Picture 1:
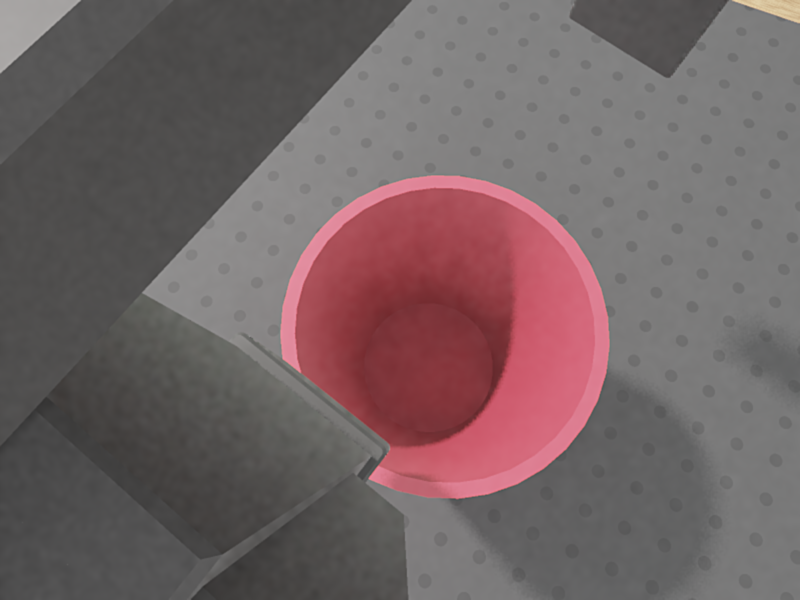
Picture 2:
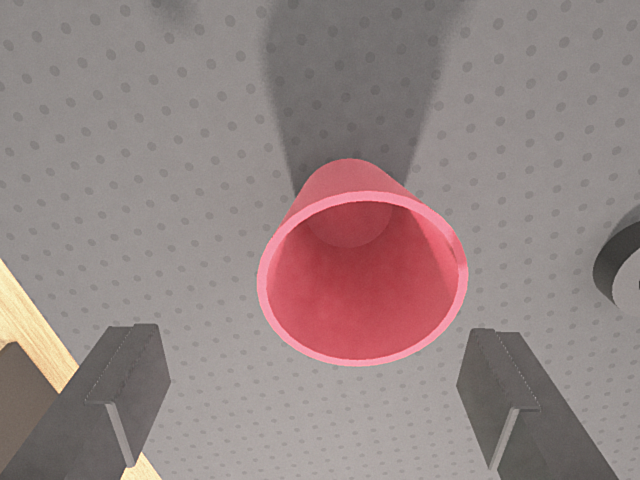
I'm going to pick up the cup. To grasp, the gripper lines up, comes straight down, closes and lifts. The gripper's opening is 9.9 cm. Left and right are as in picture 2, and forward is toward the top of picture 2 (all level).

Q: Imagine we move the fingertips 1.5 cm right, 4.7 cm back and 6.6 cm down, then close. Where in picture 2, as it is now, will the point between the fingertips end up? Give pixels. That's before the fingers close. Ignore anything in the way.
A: [344, 331]

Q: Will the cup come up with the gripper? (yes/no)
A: no

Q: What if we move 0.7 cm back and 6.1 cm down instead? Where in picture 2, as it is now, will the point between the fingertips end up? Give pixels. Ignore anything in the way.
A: [316, 274]

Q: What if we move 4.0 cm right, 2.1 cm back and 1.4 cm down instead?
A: [416, 368]
